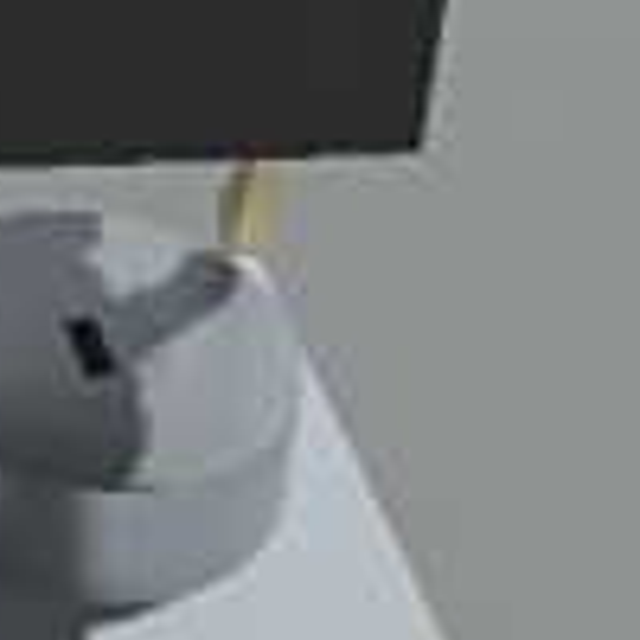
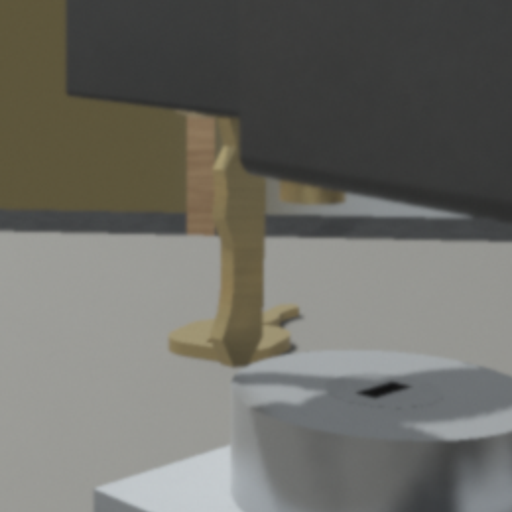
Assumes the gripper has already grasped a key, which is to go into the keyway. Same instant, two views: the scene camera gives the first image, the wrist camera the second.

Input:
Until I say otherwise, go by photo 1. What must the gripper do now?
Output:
Swing the key's tail end 5° to the left and 4° further from the camera, pivoting on its tip. Twist it 8° anticlockwise, as seen from its tail end. Move the key 9 mm to the left and 13 mm nearer to the camera. Then slide it straight in.
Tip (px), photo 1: (231, 248)
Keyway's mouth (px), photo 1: (90, 347)
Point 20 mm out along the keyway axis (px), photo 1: (119, 137)
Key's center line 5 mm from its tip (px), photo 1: (245, 201)
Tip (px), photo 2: (234, 365)
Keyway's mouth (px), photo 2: (383, 390)
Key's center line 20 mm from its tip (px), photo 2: (238, 178)
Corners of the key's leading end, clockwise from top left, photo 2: (221, 364), (234, 363), (247, 366), (234, 367)
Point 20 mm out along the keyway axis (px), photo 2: (383, 198)
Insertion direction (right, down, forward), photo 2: [0.00, 1.00, 0.00]
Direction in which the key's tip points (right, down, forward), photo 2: [-0.04, 0.99, -0.11]
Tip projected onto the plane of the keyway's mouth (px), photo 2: (234, 376)
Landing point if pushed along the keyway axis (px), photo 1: (229, 260)
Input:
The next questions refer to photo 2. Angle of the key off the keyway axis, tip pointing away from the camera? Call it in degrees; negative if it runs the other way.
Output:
-7
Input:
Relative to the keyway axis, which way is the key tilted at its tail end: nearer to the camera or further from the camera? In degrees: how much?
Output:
Further, 7°
